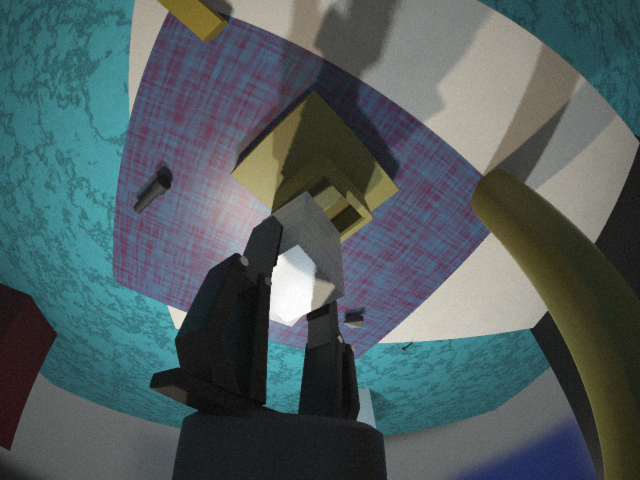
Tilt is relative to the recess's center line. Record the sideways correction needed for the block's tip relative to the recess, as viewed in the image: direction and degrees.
Left, 5°
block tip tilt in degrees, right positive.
5
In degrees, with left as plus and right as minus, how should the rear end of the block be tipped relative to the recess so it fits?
-5°
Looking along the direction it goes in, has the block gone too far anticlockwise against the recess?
No
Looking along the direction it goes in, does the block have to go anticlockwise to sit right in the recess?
Yes
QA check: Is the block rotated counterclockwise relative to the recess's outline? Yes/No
No
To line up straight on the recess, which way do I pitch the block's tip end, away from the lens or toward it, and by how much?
Toward the lens, 3°
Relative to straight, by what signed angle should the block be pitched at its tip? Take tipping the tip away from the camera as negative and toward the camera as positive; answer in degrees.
+3°
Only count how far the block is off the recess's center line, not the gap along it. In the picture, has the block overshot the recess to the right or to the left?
It has overshot to the left.
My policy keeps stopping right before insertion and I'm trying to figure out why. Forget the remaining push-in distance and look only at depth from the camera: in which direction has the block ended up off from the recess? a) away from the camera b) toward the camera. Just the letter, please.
a
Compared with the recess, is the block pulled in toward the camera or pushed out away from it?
Pushed out
